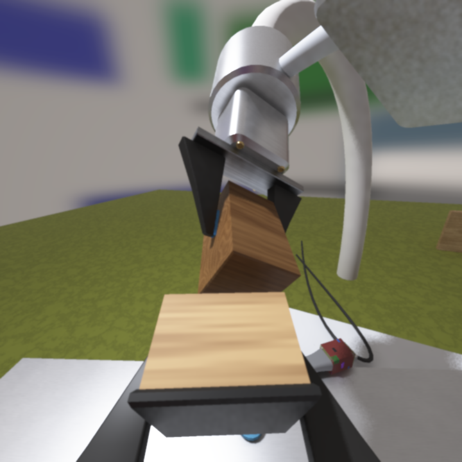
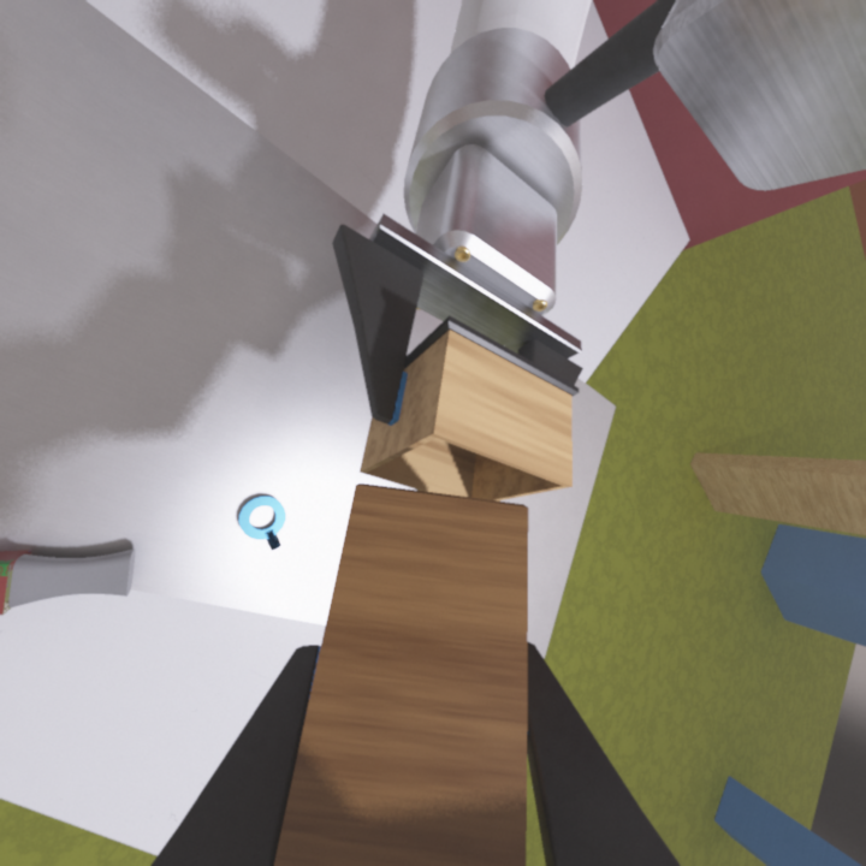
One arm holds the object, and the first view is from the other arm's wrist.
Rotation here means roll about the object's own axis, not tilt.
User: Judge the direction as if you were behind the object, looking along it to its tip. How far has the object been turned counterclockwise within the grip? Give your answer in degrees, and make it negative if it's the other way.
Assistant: -2
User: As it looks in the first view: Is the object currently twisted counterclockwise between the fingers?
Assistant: yes
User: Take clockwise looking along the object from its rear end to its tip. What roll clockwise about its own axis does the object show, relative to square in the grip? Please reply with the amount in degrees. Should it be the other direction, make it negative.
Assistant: 2
